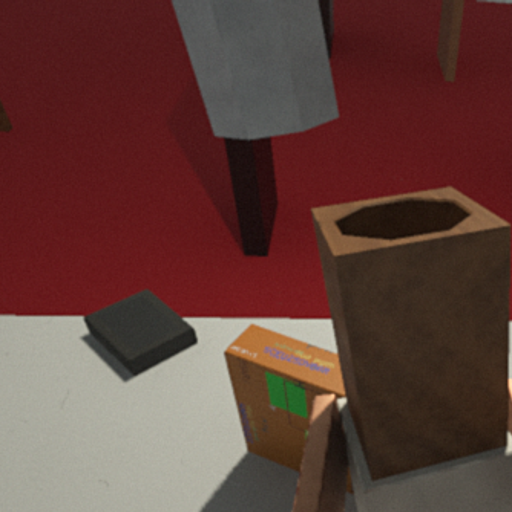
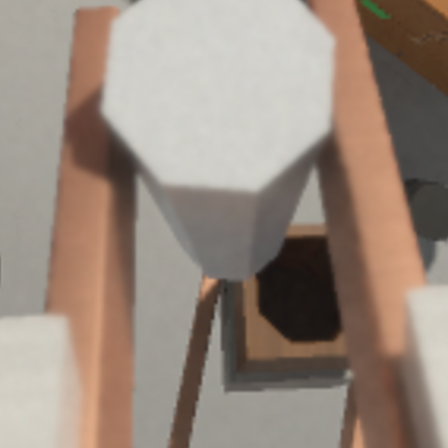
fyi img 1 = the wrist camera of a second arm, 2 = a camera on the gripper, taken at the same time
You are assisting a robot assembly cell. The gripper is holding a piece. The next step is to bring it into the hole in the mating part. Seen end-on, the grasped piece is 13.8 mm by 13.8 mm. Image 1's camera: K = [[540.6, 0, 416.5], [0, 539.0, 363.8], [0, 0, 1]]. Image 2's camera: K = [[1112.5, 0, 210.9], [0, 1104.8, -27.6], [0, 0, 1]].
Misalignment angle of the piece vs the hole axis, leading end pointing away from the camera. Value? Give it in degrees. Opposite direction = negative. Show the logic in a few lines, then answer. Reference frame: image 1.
If it were straight, the piece would be seen about 84° from end-on
It's seen about 79° from end-on
Its tail end leans 84 - 79 = 5° nearer to the camera, so its leading end points further from the camera
Answer: +5
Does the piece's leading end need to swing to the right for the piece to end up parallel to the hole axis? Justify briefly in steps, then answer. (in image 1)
Leading end at (278, 120)
10 mm back along its center line: (253, 18)
If it were straight, that would be at (258, 18)
The difference has a component of 4.0 px to the left
At about 9.69 px/mm, that's 4.0 / 9.69 = 0.4 mm
Its tail end leans asin(0.4 / 10) = 2° that way, so its leading end points to the right
Answer: no
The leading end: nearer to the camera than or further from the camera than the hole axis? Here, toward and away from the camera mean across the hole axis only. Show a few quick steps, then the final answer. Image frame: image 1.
Leading end at (278, 120), hole at (401, 216)
Gap along the axis ≈ 11.2 mm
Pushed straight in, it lands at (297, 216)
Its miss has a component of 12.4 px further from the camera
Scale that way ≈ 2.28 px/mm
Offset = 12.4 / 2.28 = 5.4 mm
Answer: further
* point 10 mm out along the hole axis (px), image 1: (393, 126)
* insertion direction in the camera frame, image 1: [0.08, 0.85, 0.52]
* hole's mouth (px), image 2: (308, 288)
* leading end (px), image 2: (230, 230)
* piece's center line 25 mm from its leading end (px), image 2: (229, 209)
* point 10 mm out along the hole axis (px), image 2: (315, 278)
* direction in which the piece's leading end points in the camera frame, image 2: [0.02, 0.32, 0.95]
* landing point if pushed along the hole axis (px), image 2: (227, 243)
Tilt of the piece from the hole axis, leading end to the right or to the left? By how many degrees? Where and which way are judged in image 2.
right, 3°
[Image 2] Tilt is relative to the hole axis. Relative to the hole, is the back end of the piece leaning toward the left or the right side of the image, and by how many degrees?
Toward the left side, 3 degrees
